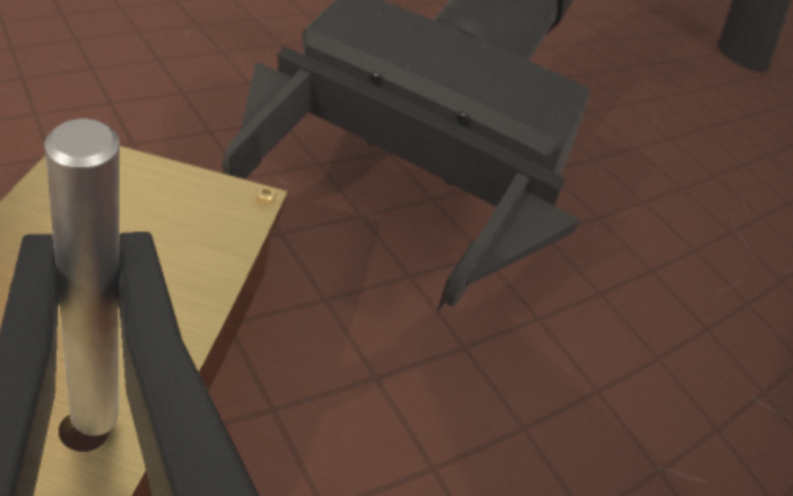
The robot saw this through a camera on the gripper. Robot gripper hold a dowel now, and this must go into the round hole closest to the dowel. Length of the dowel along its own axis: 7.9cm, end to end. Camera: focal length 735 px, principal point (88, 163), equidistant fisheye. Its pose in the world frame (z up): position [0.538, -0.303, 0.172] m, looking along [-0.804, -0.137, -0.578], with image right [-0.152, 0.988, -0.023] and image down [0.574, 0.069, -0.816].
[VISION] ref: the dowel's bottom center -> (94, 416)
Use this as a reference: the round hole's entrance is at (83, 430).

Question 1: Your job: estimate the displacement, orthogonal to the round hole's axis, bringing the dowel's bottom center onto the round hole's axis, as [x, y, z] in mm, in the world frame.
[2.8, -2.1, 0.0]

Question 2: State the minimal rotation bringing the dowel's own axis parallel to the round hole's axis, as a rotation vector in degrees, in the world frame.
[0, -5, 0]

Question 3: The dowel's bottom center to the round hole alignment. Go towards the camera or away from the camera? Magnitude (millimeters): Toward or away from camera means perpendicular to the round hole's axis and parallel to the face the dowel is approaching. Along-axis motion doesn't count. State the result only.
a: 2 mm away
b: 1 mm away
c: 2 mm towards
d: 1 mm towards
c

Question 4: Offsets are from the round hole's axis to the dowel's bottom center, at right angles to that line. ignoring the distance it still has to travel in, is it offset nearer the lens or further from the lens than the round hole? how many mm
further from the lens, 2 mm

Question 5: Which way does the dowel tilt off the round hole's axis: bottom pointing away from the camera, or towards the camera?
away

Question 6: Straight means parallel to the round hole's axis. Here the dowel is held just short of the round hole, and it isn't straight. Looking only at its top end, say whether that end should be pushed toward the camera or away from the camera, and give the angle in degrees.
Away from the camera, 5°

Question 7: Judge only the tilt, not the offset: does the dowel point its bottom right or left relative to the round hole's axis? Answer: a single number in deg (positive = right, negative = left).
1

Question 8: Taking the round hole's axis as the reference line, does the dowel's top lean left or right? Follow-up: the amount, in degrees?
left, 1 degree

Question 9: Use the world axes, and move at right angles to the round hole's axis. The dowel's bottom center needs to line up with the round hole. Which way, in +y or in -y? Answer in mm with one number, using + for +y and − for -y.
-2

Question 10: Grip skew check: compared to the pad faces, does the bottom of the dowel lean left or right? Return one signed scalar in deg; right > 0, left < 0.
1

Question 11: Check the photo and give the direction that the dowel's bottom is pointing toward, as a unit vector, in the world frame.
[-0.09, -0.01, -1.00]

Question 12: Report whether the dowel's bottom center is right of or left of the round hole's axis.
right

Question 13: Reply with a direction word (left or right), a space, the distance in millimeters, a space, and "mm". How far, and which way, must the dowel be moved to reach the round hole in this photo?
left 3 mm

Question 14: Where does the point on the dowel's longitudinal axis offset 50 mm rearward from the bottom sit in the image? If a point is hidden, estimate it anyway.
(87, 270)

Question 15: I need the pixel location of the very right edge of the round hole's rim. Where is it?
(108, 429)

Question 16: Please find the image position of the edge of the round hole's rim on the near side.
(84, 452)

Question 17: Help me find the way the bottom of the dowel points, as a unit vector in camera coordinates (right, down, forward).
[0.03, 0.76, 0.65]

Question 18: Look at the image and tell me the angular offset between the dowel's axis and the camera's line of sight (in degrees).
30 degrees

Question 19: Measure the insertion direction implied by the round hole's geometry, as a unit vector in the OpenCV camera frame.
[0.02, 0.82, 0.58]

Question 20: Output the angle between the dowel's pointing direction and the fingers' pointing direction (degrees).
76 degrees

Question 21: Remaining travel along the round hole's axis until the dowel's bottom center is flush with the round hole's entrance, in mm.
2 mm

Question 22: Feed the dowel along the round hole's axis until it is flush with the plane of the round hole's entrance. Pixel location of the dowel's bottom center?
(94, 421)
